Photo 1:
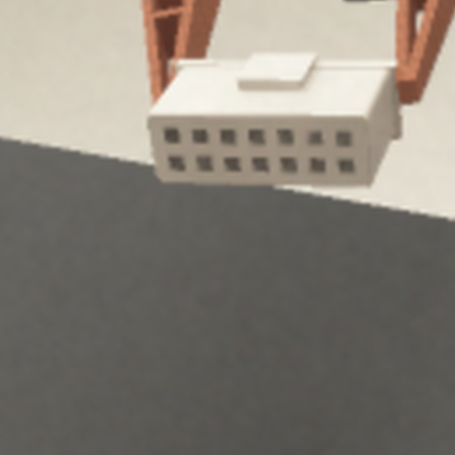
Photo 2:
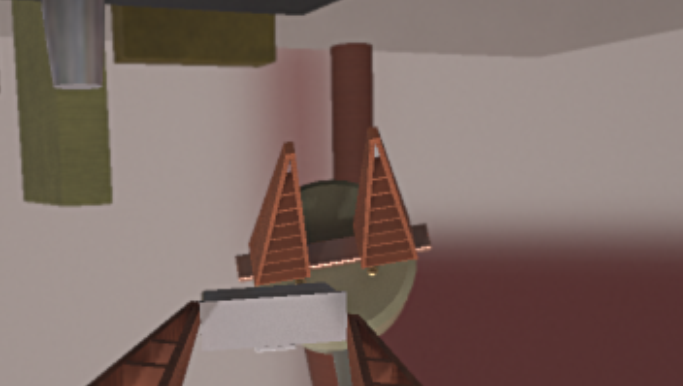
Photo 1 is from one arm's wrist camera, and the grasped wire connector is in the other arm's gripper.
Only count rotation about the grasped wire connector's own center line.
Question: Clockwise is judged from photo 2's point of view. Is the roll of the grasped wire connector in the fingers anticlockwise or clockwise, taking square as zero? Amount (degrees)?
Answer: 7.6 deg anticlockwise
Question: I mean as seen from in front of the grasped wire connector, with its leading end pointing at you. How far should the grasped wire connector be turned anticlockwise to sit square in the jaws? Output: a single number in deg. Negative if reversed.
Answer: 7.6
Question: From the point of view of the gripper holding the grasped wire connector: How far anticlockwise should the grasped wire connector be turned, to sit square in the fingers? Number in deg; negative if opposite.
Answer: -7.6
